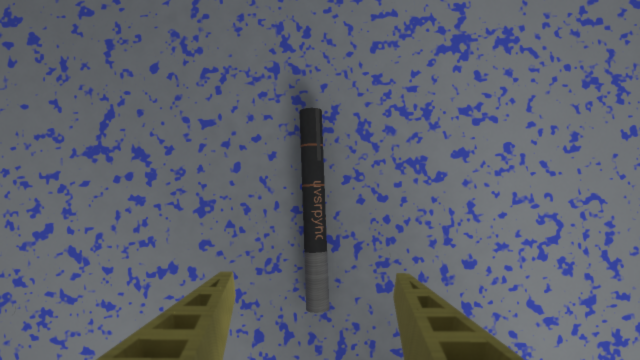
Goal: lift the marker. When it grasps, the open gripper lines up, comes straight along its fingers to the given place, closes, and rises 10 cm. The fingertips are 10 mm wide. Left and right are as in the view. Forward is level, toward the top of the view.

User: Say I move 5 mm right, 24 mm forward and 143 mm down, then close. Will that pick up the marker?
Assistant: Yes.

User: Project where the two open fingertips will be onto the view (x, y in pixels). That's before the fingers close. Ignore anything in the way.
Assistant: (286, 204) and (357, 205)

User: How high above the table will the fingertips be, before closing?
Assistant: 9 mm

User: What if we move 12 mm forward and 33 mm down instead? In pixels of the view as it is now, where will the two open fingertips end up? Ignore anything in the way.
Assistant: (252, 235) and (376, 237)

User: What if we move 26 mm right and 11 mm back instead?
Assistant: (316, 319) and (477, 320)

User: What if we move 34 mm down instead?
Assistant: (253, 265) and (376, 266)

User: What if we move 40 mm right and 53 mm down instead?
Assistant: (347, 258) and (456, 259)

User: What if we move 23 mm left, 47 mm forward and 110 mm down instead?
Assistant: (237, 167) and (318, 168)

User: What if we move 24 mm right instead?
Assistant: (310, 283) and (469, 285)

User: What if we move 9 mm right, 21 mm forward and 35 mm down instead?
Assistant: (275, 213) and (397, 215)

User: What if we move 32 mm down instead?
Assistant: (251, 266) and (377, 267)
